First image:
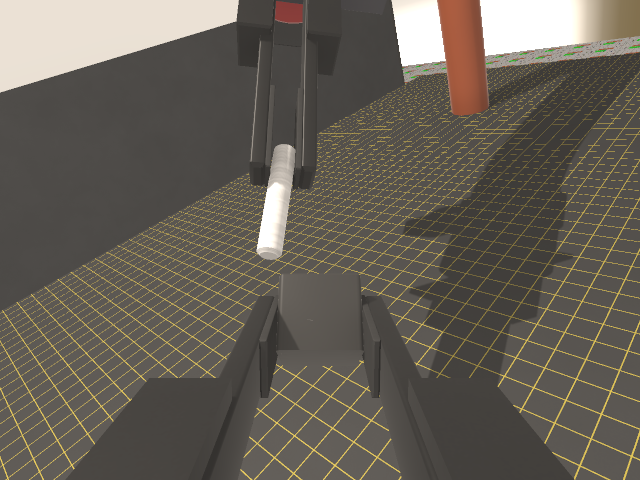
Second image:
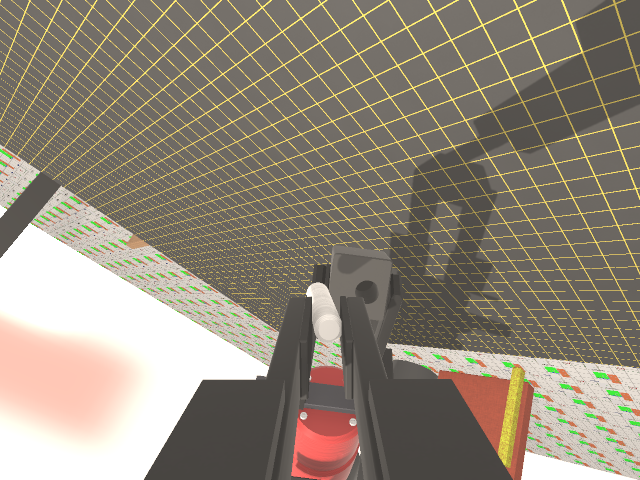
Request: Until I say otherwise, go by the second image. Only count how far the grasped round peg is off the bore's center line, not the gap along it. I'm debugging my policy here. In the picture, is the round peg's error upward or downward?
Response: Upward
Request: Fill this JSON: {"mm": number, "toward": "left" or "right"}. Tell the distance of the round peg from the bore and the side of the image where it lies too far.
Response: {"mm": 24.0, "toward": "left"}
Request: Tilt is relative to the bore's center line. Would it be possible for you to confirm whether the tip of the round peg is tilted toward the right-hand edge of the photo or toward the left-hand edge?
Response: It is tilted toward the left-hand edge.
